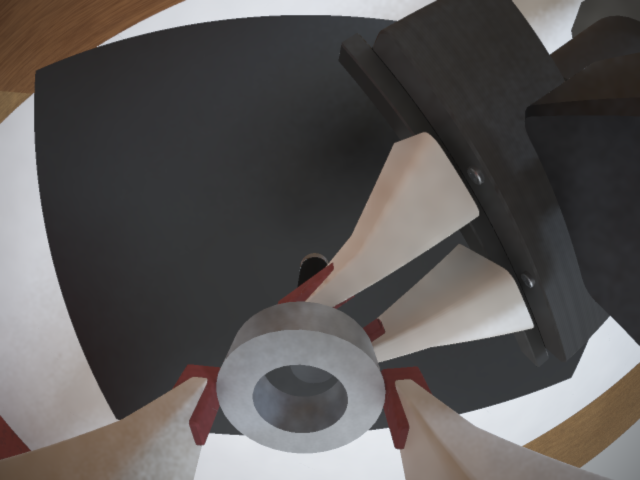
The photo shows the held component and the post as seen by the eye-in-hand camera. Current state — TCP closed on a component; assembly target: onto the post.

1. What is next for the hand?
It's lined up and straight, so guide it straight on.
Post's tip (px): x=314, y=365
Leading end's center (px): x=302, y=366
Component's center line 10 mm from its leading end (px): x=300, y=389
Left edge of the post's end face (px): x=290, y=364
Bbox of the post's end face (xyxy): [290, 345, 337, 383]
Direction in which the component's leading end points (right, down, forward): [-0.01, -0.21, 0.98]
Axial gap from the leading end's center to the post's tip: 0.8 mm
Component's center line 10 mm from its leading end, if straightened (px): x=300, y=389
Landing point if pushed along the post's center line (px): x=302, y=365
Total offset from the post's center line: 3.2 mm
